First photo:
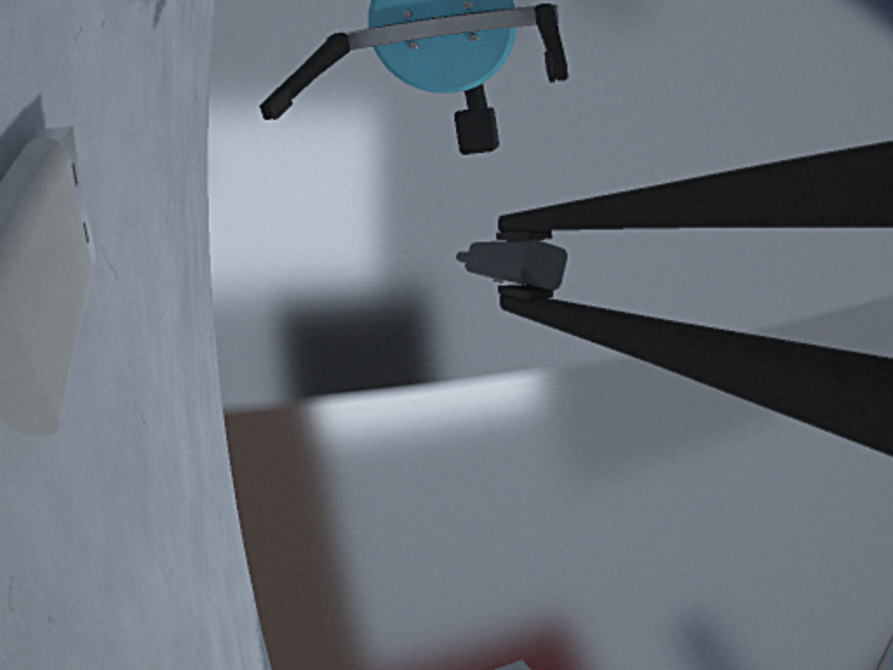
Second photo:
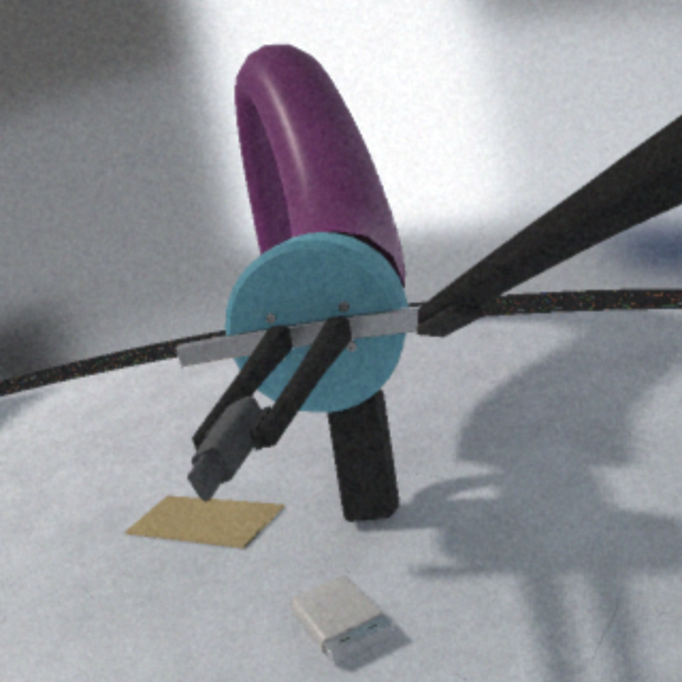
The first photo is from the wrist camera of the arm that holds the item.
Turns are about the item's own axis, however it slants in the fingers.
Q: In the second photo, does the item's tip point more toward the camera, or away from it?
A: toward
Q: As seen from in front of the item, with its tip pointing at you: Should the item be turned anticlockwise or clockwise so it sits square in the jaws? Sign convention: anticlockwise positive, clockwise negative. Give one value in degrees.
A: -16.9
